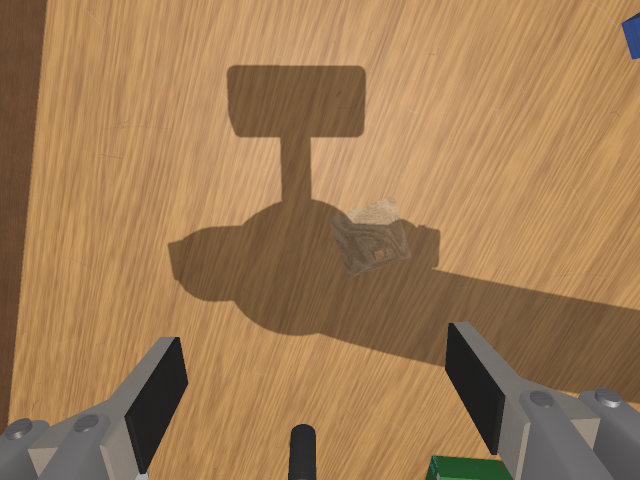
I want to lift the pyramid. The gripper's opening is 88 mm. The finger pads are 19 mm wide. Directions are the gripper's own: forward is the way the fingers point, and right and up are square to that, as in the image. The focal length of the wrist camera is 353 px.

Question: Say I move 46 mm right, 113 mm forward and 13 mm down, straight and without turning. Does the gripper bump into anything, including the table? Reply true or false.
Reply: false

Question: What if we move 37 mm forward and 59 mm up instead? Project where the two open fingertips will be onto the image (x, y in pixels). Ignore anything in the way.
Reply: [192, 168] and [421, 158]
